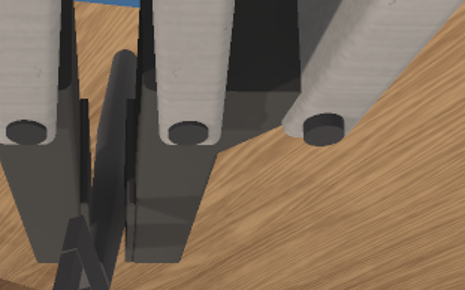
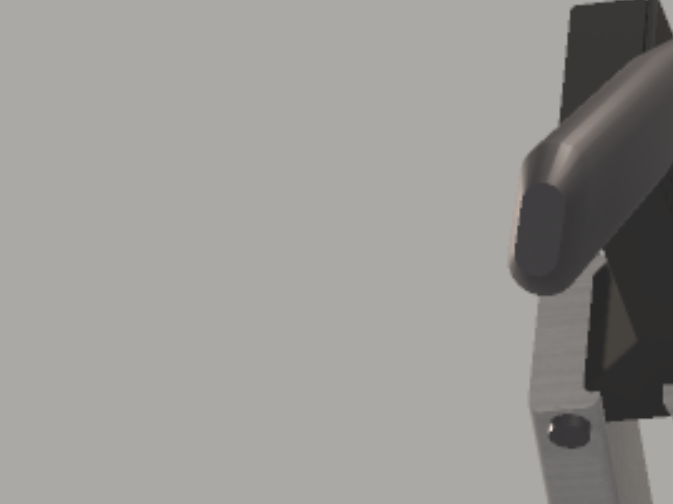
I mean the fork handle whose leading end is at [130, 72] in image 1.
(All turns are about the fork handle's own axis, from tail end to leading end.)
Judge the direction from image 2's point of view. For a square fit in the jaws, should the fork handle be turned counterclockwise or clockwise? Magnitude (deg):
Counterclockwise, 17°
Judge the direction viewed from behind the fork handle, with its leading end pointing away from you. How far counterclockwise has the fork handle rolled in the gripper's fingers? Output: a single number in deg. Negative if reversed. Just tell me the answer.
17
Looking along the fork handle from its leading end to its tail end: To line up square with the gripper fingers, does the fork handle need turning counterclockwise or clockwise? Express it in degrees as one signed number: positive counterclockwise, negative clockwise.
17
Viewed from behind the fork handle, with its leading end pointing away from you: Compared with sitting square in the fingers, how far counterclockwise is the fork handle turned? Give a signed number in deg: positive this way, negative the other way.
17
